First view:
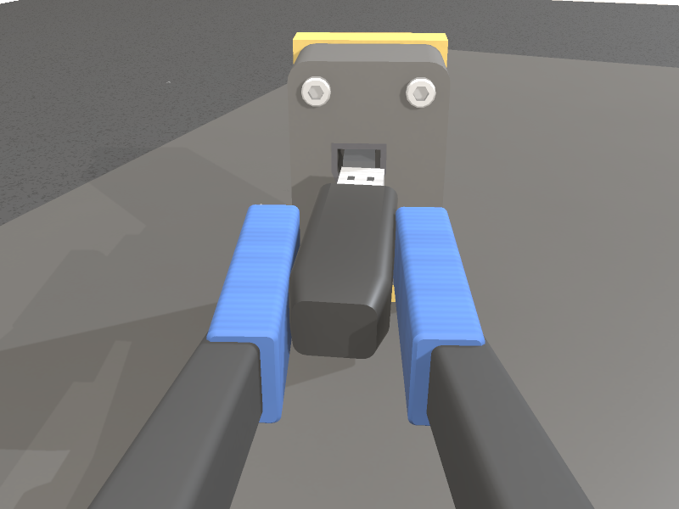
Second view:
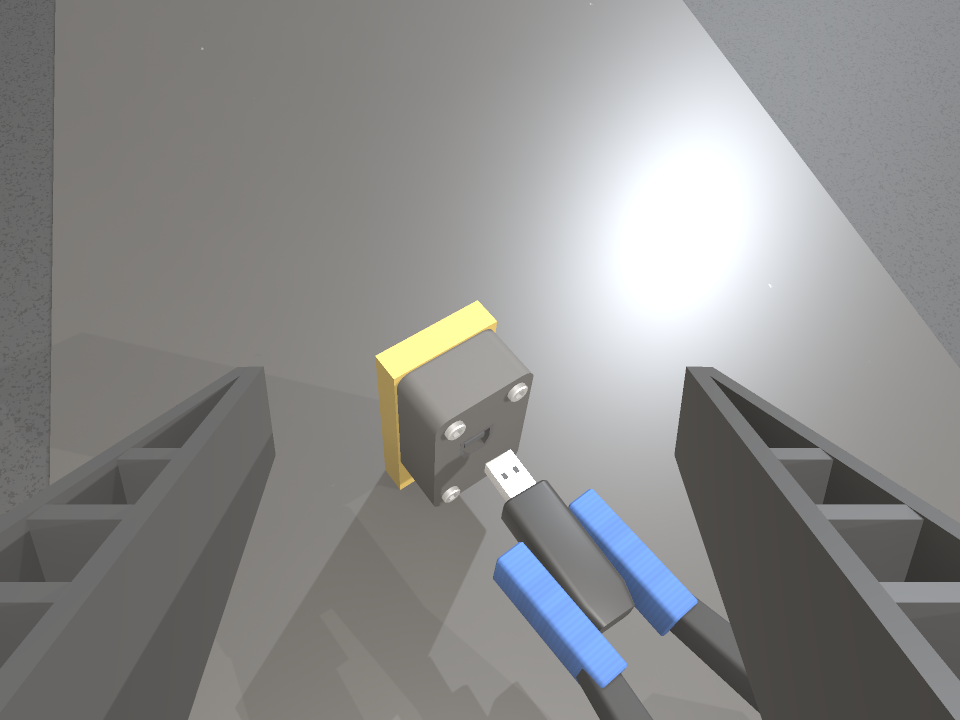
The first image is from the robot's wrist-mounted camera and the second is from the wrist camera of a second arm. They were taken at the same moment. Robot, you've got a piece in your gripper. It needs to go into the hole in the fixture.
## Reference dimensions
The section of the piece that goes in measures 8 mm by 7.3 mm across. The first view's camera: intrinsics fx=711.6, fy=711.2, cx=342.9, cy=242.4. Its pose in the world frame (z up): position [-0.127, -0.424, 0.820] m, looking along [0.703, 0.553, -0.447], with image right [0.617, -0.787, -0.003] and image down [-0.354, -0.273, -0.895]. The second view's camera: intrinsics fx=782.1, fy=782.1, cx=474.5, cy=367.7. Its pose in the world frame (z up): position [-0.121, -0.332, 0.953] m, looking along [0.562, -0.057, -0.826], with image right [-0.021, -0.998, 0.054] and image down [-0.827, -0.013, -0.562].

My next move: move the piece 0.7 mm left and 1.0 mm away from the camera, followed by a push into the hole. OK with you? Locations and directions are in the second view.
Not yet. That move goes the wrong way. Tilt the piece's tail end 3 deg right, pivoting on its tip. Shift the piece 0.7 mm left and 1.0 mm toward the camera. Then guide it straight in.
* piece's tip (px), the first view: (362, 185)
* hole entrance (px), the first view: (358, 167)
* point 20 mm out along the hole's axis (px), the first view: (355, 208)
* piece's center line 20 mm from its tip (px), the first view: (353, 231)
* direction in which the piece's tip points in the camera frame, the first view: [0.10, -0.45, 0.89]
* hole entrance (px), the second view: (476, 442)
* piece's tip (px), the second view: (496, 462)
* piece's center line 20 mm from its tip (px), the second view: (541, 522)
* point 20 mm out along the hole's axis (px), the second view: (523, 498)
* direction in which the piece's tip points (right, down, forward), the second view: [-0.55, -0.71, 0.44]
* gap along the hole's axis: 7.6 mm
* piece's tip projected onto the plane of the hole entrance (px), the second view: (479, 441)
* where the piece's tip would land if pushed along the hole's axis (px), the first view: (363, 171)
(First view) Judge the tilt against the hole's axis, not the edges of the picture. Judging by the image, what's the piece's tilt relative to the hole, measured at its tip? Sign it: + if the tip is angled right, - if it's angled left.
3°
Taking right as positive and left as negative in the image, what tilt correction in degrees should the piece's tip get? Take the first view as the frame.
-3°
